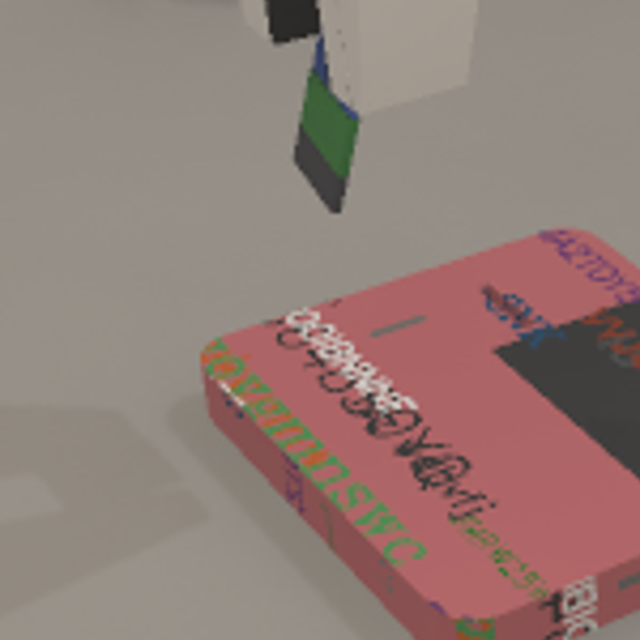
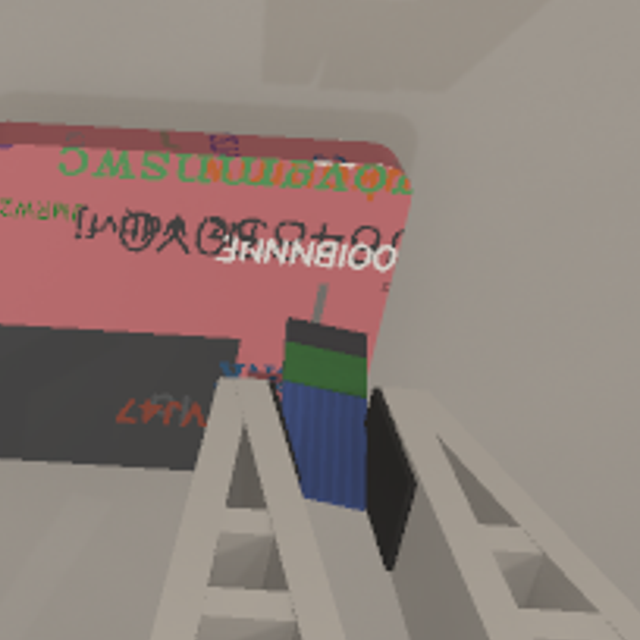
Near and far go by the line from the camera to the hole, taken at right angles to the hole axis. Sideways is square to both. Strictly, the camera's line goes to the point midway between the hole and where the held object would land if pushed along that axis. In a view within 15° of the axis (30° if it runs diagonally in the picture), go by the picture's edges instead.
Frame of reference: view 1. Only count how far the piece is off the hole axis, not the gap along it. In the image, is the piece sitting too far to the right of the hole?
No
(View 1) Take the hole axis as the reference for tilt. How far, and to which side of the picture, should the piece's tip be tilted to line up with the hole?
15° to the right
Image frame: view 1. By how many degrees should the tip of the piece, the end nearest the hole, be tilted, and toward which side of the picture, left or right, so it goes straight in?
15° to the right
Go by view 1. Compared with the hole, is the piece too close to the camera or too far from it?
Too close
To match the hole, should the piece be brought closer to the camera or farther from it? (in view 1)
Farther
